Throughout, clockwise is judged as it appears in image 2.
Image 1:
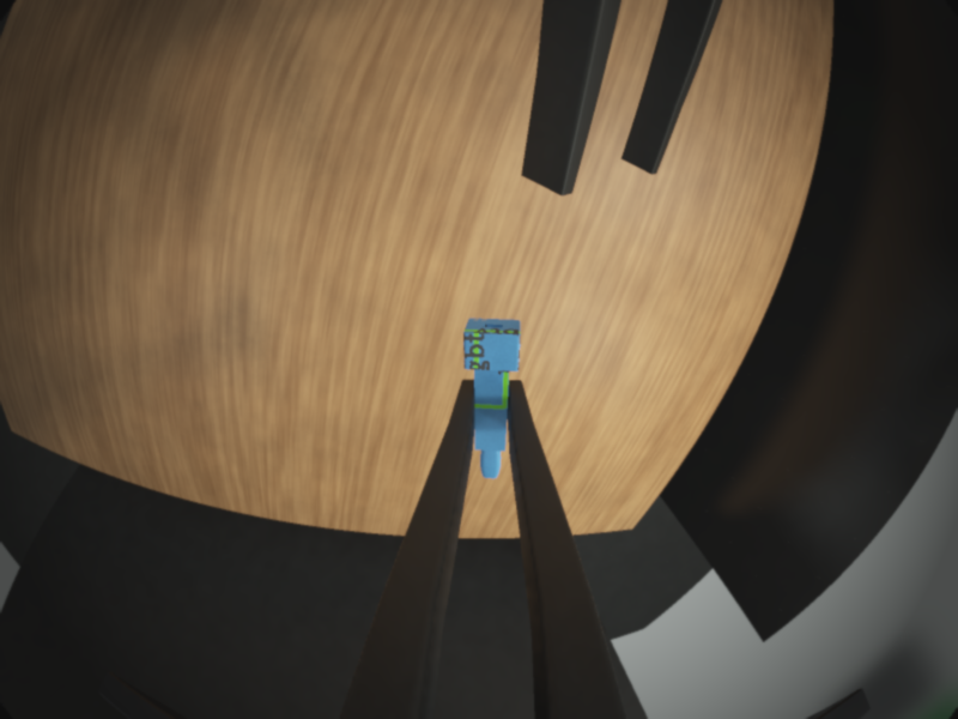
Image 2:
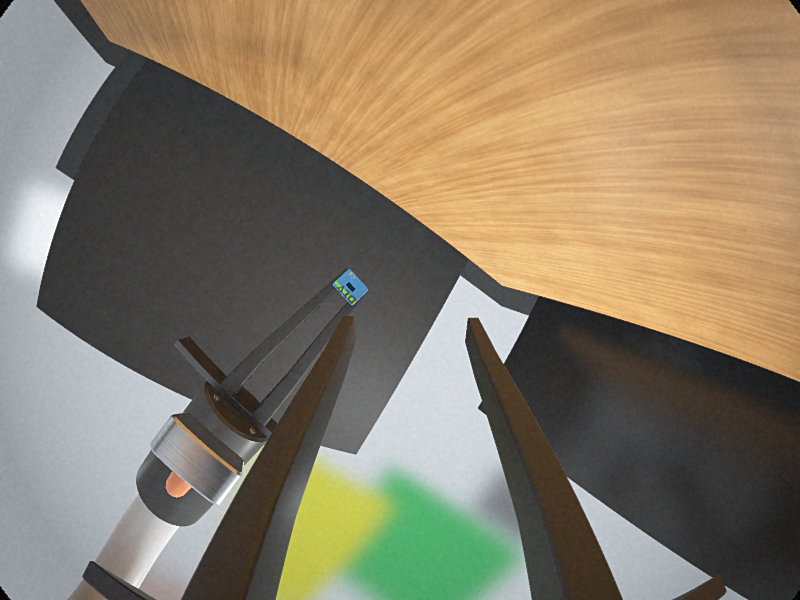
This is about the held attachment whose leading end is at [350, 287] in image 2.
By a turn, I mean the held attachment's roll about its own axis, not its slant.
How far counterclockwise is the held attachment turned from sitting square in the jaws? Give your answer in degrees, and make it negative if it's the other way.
-3

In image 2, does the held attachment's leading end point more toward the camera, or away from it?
toward
